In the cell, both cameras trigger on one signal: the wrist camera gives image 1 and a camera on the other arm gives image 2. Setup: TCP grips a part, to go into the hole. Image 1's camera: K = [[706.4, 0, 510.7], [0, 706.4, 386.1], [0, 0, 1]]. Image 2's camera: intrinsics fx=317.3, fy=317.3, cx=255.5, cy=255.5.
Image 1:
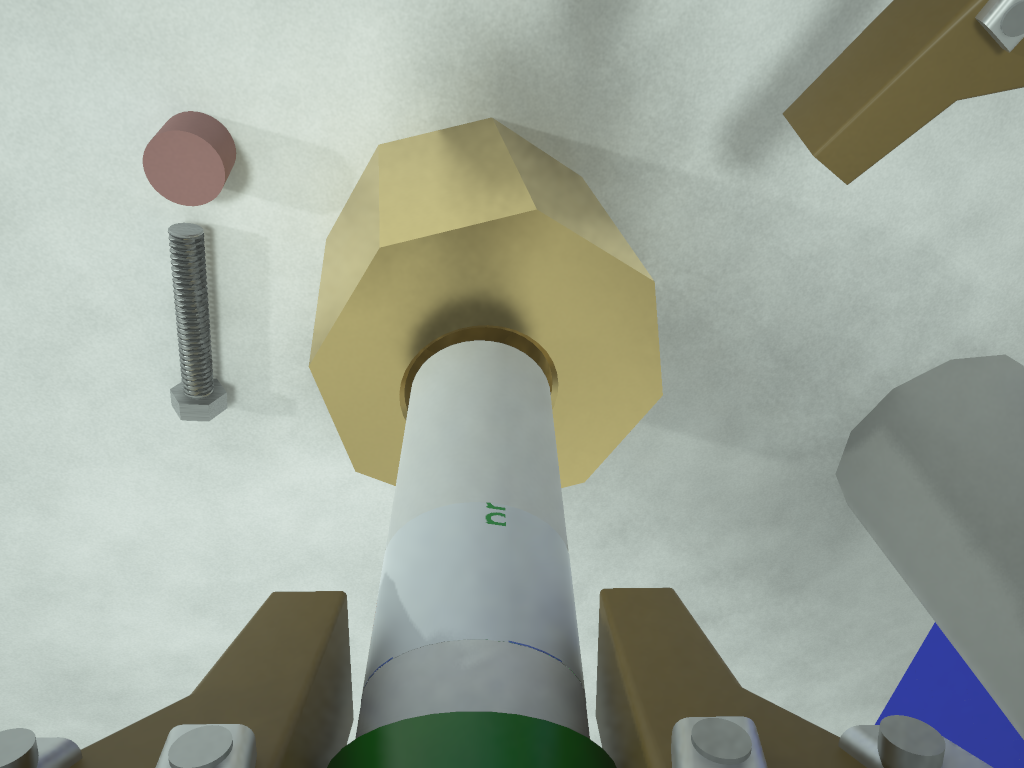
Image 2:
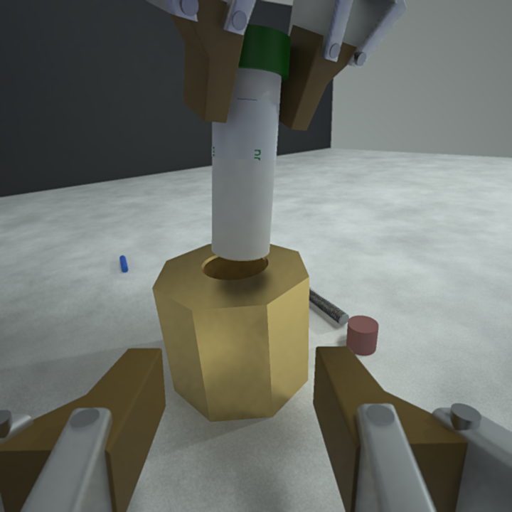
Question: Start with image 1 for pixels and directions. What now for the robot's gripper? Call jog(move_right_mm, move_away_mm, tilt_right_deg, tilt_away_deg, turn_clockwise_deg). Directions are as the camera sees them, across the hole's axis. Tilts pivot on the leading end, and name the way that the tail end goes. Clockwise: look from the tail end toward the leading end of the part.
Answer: jog(-0.1, 5.1, 7, 1, 0)
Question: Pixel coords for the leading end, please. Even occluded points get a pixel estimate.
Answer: (480, 396)
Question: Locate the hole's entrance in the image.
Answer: (480, 394)
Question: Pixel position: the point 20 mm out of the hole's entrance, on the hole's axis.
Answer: (493, 460)
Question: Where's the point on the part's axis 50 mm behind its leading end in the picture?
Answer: (476, 623)
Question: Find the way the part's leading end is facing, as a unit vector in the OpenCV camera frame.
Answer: [-0.02, -0.58, 0.82]
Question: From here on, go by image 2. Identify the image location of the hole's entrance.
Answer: (234, 264)
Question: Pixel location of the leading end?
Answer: (240, 251)
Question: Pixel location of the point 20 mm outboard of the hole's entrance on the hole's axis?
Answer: (231, 224)
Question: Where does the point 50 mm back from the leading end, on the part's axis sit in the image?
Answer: (244, 134)
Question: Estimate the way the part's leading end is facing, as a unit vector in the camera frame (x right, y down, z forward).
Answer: [-0.05, 0.94, 0.33]
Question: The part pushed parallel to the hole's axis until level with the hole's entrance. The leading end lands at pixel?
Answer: (241, 267)
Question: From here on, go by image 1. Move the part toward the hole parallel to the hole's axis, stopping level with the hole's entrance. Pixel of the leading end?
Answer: (476, 374)
